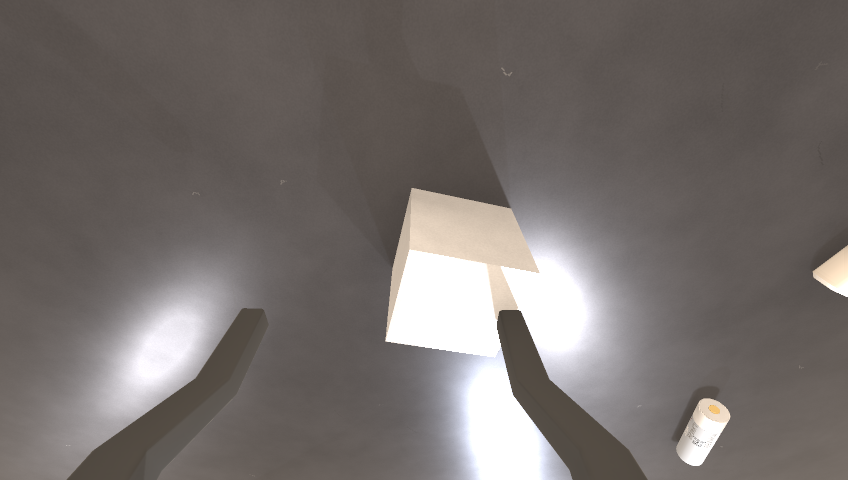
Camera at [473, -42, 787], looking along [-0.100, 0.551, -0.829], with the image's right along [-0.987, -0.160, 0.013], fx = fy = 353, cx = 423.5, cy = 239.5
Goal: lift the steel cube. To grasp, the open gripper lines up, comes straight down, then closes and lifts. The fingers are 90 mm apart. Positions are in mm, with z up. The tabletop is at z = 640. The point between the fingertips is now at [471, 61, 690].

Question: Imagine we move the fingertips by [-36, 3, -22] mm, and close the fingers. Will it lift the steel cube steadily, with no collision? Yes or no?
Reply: Yes
